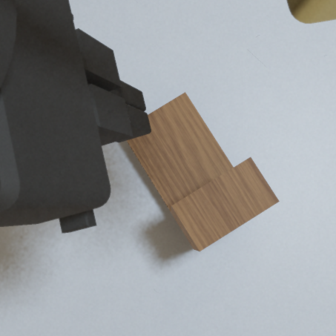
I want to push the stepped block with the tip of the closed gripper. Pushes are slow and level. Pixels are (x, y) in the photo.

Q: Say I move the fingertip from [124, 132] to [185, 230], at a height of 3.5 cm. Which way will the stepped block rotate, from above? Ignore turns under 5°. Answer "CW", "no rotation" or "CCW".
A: CCW

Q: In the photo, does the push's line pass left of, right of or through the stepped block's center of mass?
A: Left of it

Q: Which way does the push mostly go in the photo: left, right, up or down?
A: down
